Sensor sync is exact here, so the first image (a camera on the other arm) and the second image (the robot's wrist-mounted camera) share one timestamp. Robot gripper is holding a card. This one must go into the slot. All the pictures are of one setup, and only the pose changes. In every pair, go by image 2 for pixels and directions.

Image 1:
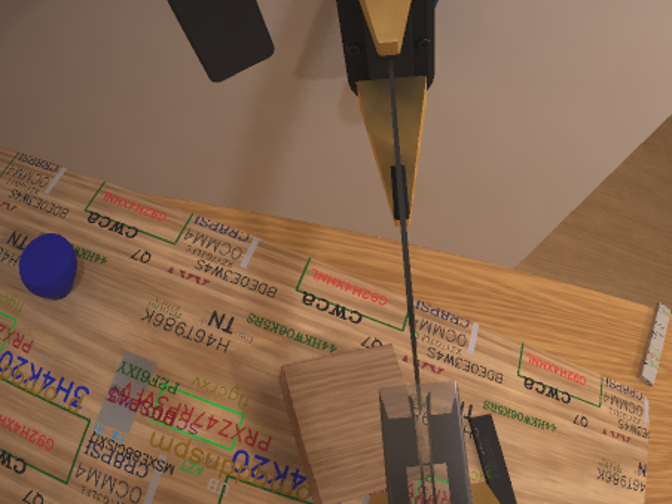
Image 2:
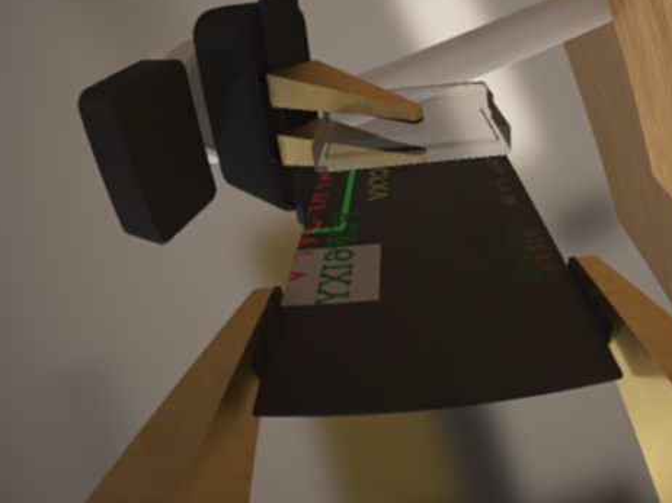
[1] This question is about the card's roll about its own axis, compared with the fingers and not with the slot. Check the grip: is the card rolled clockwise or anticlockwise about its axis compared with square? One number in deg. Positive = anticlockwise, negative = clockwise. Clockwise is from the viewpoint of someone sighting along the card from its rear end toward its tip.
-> 0
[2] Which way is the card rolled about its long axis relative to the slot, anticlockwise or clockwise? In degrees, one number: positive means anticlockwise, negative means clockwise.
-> 0

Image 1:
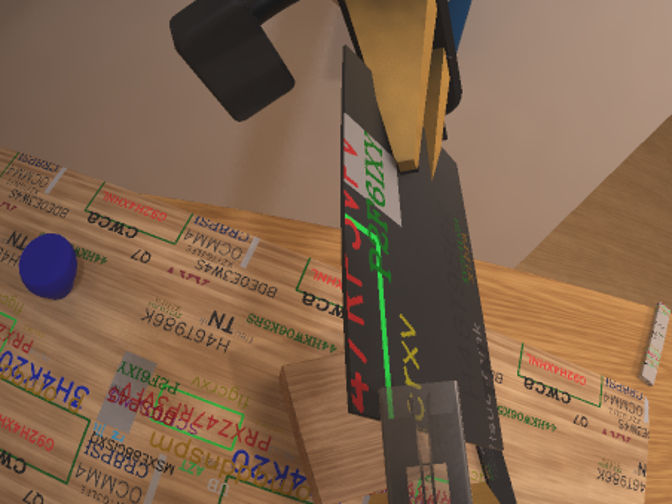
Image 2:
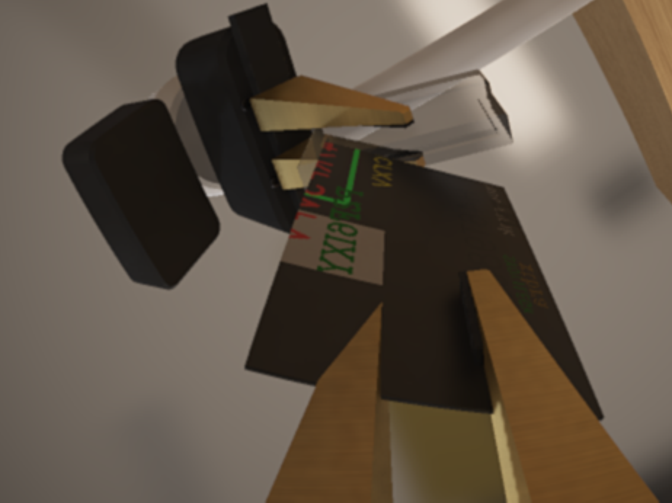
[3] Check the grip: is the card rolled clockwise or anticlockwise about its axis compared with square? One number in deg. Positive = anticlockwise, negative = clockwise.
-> -21
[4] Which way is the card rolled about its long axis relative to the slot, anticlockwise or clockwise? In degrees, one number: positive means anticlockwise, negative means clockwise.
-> -31
